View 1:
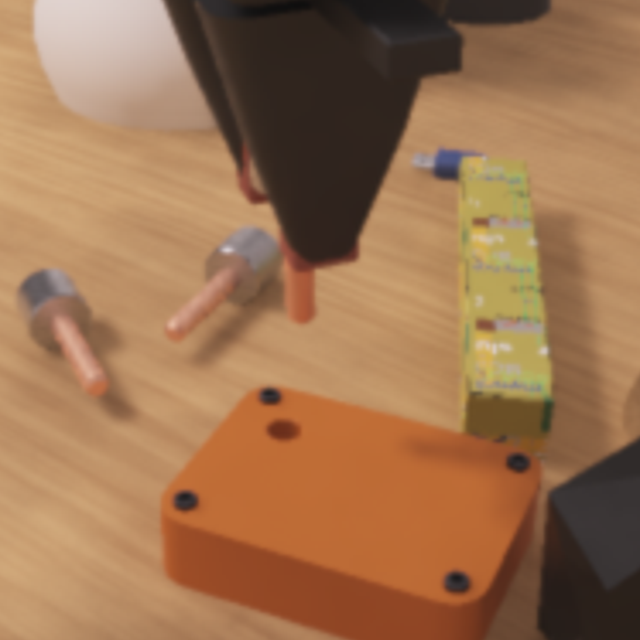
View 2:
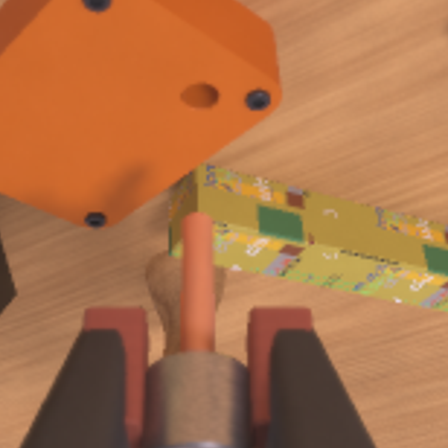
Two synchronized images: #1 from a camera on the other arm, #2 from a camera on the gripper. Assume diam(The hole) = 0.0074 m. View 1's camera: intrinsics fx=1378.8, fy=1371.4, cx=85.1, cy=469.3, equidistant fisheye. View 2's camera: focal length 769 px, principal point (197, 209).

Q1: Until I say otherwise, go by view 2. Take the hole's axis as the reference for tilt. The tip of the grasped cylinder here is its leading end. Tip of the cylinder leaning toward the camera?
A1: No
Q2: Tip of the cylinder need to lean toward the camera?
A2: Yes
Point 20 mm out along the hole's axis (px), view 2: (203, 177)
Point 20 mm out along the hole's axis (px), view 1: (284, 347)
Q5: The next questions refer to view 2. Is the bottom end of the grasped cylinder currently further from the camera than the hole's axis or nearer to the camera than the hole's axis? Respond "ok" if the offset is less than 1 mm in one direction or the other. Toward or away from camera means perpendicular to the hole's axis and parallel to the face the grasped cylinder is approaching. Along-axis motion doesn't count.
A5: Further
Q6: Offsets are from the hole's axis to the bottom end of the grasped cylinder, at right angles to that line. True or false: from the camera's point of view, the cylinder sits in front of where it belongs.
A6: False
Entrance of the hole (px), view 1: (284, 429)
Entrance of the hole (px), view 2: (200, 97)
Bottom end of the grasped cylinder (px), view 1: (301, 319)
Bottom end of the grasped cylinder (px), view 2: (197, 217)
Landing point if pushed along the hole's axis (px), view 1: (299, 430)
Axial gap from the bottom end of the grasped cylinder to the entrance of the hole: 26.8 mm
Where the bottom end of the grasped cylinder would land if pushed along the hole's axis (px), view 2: (193, 107)
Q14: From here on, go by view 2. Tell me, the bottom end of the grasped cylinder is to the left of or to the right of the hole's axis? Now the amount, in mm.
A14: Left, 1.4 mm
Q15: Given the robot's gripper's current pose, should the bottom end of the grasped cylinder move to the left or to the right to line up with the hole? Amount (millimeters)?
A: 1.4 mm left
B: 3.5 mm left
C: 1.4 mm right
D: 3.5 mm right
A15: C
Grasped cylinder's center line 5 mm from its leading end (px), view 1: (300, 297)
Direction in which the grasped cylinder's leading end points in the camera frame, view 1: [0.12, 0.76, 0.63]
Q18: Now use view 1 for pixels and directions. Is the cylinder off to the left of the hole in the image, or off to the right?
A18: It's off to the right.
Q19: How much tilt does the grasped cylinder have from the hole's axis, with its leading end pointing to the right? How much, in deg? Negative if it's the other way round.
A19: +2
